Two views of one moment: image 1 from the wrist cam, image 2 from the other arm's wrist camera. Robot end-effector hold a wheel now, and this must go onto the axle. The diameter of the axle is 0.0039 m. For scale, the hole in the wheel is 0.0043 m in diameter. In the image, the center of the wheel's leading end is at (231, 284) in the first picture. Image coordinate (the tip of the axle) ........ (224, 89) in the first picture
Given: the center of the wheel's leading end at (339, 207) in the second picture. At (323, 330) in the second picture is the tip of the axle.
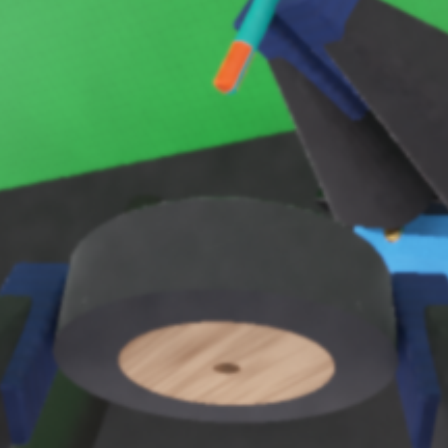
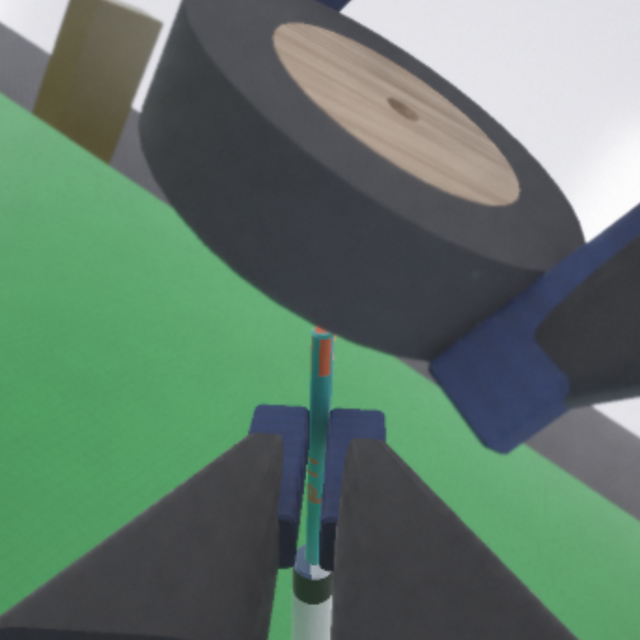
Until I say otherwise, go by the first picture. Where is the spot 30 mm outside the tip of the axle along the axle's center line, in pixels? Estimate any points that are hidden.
(144, 255)
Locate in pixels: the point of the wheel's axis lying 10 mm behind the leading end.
(228, 343)
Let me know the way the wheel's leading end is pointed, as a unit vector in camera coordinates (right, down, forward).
[0.02, -0.82, 0.58]
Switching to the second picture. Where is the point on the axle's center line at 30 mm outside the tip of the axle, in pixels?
(330, 152)
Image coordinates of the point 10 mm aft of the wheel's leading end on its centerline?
(383, 140)
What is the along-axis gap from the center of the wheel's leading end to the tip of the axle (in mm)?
27.9
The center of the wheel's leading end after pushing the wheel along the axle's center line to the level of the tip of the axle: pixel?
(330, 386)
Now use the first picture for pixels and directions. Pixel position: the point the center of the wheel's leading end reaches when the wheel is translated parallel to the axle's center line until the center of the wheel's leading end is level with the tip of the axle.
(296, 135)
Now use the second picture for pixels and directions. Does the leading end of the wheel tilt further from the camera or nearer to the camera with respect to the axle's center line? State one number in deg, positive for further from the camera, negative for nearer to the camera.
7
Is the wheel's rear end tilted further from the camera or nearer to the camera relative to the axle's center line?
nearer
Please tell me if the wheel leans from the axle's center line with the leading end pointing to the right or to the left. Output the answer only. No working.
left
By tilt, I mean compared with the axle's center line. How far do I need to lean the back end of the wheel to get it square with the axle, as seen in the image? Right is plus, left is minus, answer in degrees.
-27°
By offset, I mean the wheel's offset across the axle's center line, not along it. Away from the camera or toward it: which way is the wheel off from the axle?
toward
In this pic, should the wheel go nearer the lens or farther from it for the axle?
Farther
